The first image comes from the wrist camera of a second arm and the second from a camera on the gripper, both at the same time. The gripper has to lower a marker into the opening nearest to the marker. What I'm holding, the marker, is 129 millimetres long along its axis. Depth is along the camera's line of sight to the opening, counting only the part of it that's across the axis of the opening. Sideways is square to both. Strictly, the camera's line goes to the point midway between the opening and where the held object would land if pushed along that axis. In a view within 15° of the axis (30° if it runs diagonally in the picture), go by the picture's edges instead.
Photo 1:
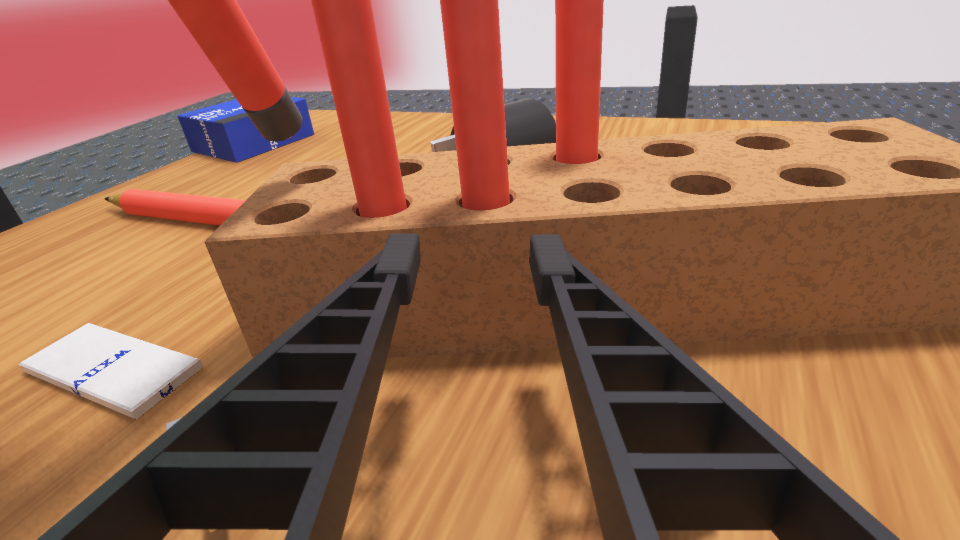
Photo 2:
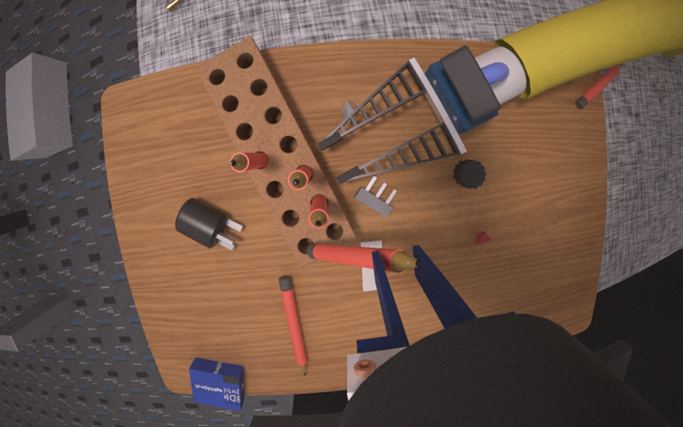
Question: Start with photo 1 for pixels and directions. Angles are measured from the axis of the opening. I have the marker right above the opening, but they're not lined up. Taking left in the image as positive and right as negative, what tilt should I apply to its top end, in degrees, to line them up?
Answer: -13°
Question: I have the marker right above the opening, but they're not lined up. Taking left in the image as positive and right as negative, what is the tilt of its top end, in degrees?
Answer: 13°
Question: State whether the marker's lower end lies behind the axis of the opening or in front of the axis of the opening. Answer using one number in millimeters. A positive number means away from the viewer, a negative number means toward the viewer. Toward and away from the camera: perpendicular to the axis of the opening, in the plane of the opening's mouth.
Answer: -5.2
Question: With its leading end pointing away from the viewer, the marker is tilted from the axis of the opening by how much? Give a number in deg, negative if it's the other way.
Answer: 27
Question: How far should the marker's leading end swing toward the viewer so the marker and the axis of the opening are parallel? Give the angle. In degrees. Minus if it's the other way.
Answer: 27
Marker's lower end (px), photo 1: [282, 127]
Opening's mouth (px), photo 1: [312, 174]
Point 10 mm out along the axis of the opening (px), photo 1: [304, 144]
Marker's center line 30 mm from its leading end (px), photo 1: [228, 40]
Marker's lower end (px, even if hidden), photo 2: [313, 251]
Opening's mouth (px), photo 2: [306, 246]
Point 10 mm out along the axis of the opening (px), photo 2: [305, 249]
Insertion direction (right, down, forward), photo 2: [-0.06, -0.18, 0.98]
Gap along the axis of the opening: 17.6 mm
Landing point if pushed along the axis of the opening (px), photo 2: [313, 245]
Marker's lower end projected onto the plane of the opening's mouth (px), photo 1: [298, 182]
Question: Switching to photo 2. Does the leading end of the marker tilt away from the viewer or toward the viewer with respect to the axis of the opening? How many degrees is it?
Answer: Away, 17°
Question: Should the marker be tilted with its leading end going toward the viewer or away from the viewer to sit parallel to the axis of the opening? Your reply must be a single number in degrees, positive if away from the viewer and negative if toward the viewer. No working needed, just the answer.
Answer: -17
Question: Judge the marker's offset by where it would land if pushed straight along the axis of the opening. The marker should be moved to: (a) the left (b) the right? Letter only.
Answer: a
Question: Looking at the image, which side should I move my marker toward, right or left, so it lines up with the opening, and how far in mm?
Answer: Left, 6.8 mm
